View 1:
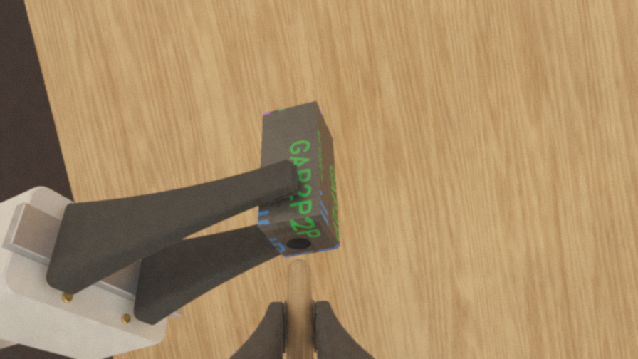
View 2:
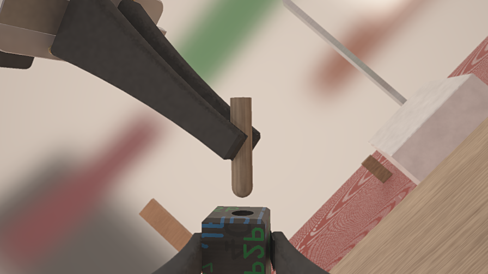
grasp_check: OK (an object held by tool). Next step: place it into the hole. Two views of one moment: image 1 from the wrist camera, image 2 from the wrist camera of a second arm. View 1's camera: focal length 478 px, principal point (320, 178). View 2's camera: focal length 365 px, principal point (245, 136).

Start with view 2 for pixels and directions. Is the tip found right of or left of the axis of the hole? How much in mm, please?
0.0 mm
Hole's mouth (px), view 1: (298, 244)
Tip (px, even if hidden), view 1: (299, 260)
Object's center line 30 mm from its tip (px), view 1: (299, 338)
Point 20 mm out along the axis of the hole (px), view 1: (299, 291)
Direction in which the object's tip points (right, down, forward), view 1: [-0.04, -0.82, 0.58]
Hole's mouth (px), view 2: (242, 213)
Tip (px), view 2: (242, 197)
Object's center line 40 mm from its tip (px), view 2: (240, 108)
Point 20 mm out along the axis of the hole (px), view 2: (241, 168)
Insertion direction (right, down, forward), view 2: [0.02, 1.00, 0.04]
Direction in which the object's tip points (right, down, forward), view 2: [0.02, 1.00, 0.04]
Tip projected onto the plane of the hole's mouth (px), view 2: (242, 213)
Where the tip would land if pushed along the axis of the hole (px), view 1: (298, 244)
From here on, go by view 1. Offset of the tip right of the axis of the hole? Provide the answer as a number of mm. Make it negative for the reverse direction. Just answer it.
0.0
